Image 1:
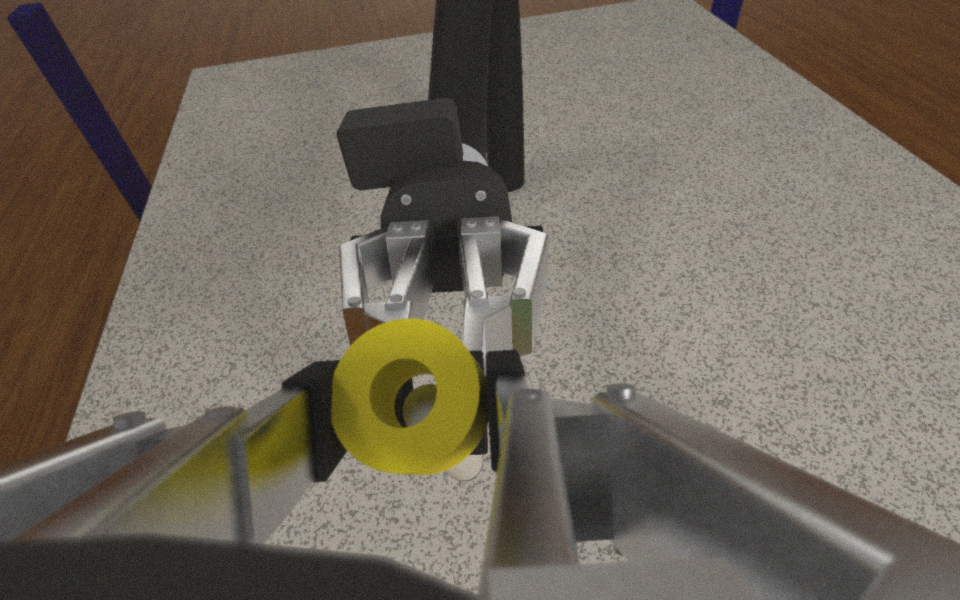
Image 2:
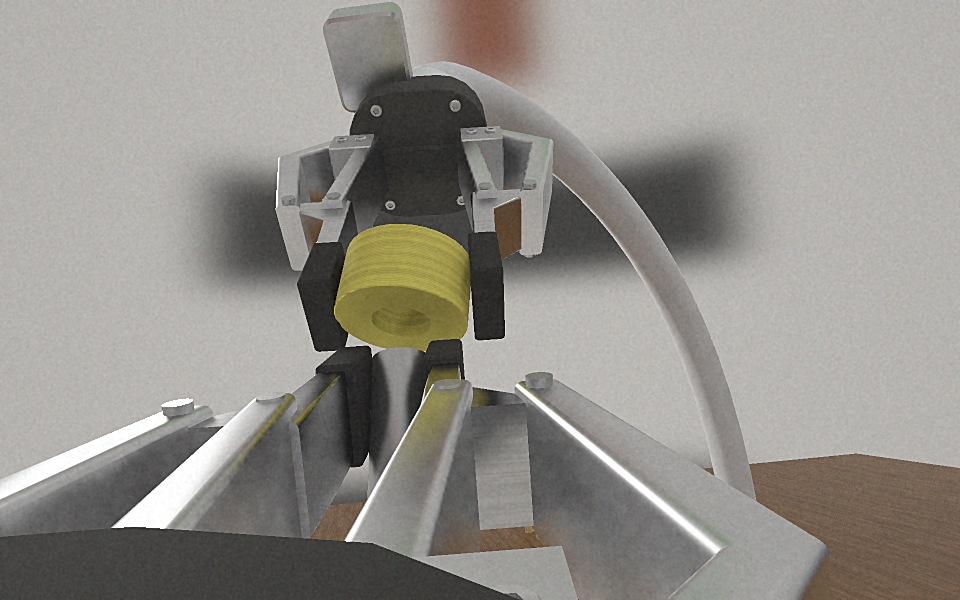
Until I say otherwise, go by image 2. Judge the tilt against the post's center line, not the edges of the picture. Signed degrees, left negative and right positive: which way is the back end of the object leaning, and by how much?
+7°
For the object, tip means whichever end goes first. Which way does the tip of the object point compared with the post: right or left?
Left
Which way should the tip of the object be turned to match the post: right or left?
Right
